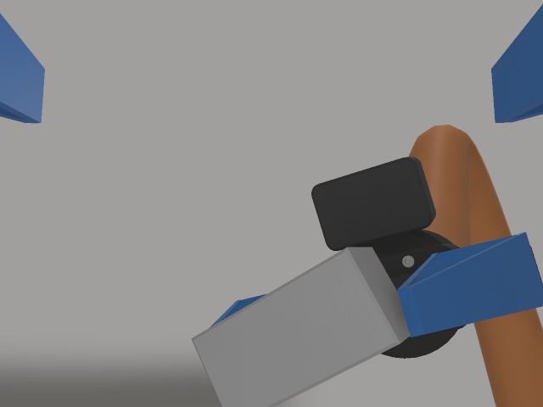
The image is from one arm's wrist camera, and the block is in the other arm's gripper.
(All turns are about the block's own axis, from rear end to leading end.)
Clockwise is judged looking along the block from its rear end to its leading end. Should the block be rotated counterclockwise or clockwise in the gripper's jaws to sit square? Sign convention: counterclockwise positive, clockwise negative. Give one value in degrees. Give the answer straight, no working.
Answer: +15
